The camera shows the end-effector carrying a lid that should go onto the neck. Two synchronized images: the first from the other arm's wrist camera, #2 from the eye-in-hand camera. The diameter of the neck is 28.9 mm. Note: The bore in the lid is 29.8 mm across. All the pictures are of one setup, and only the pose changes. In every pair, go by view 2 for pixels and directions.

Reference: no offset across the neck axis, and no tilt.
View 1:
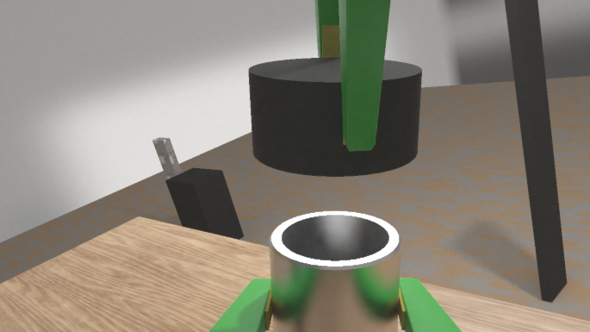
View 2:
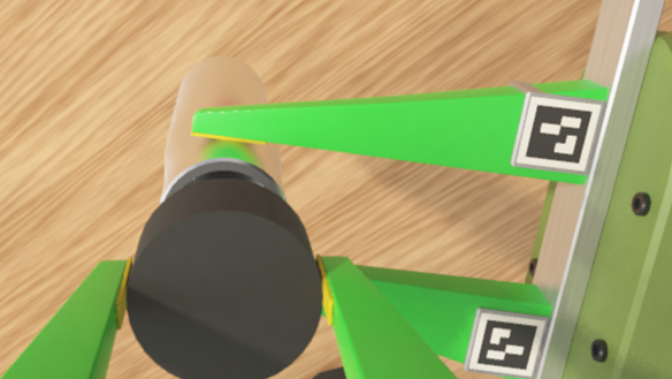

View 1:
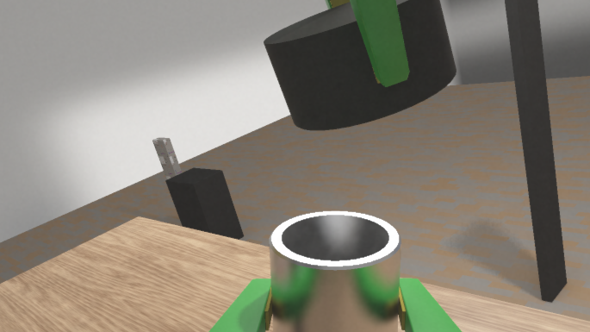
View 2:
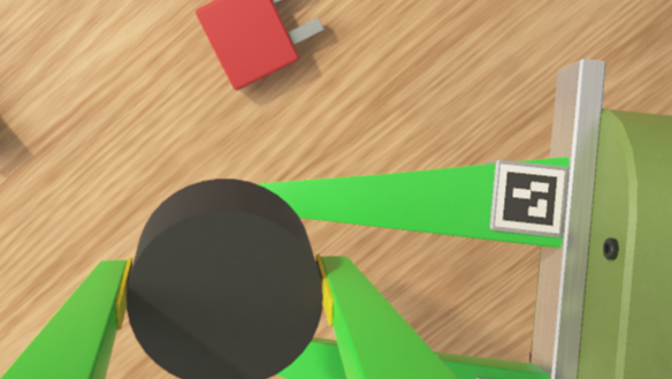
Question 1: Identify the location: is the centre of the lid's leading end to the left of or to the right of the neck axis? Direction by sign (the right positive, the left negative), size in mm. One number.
0.3

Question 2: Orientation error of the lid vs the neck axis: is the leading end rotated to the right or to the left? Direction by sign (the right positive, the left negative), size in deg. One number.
-1

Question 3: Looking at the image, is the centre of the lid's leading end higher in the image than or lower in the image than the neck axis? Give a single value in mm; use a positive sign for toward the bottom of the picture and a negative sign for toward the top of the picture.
-7.6
